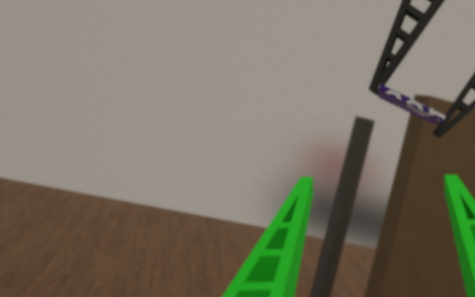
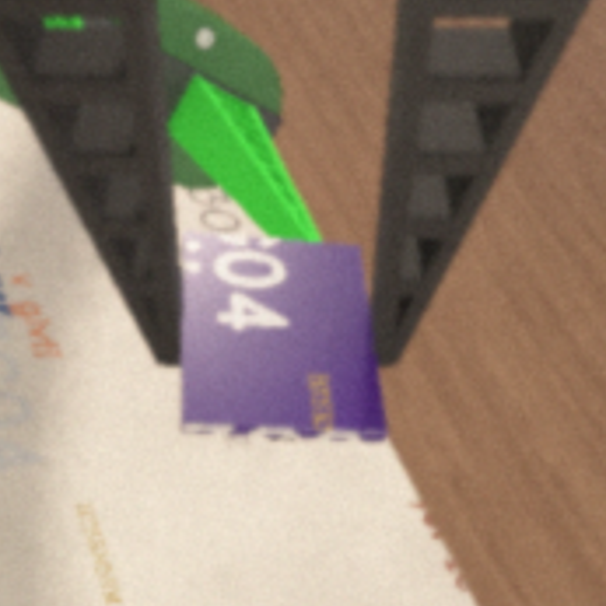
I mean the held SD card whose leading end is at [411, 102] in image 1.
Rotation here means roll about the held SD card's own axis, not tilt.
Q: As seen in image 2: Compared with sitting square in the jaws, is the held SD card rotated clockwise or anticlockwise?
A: clockwise
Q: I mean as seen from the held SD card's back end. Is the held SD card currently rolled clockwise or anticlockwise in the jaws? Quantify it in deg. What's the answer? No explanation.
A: clockwise, 9.3°
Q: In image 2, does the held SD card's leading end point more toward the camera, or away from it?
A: away
